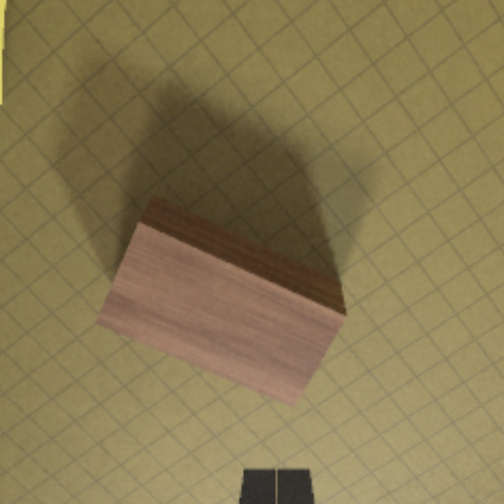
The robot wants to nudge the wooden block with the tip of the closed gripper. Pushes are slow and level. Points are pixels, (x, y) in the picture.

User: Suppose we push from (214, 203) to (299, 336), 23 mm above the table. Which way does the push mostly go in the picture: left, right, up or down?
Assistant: down

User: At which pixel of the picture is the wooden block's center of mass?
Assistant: (223, 301)

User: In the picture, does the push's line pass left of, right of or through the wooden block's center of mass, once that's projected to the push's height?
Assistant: Right of it

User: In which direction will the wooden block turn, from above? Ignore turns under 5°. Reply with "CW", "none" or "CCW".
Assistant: CW
